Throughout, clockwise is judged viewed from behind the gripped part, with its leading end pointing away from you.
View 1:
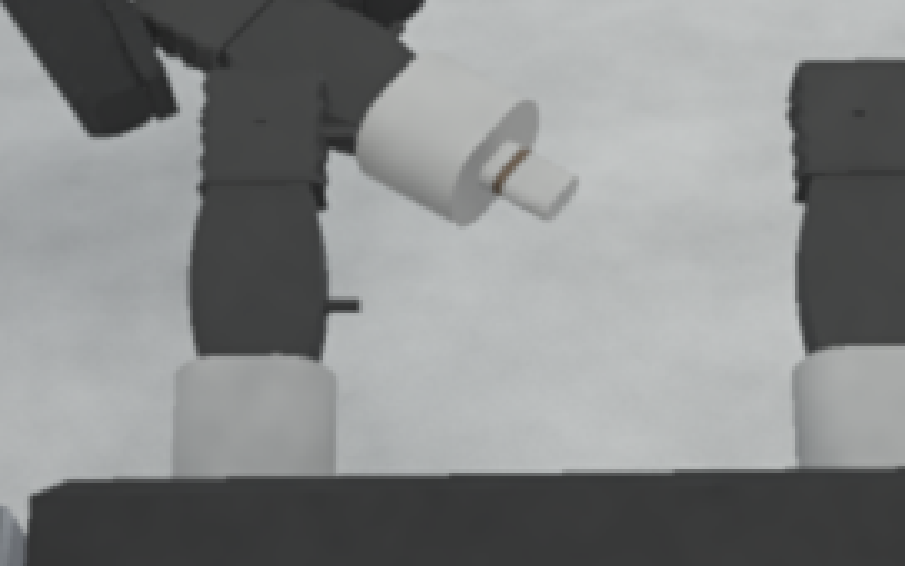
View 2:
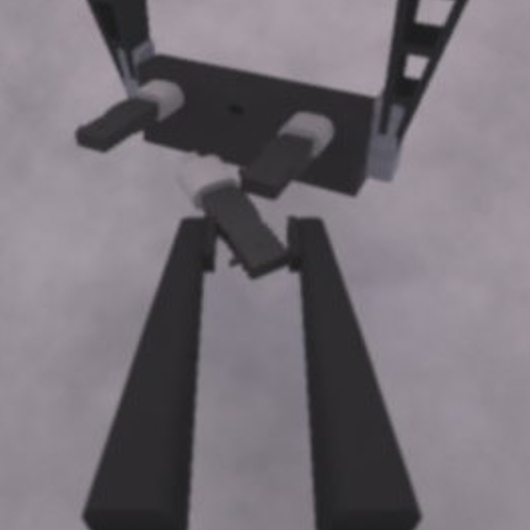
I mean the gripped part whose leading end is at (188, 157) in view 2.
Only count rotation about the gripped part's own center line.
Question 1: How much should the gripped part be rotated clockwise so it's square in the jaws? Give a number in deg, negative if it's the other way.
-0.5
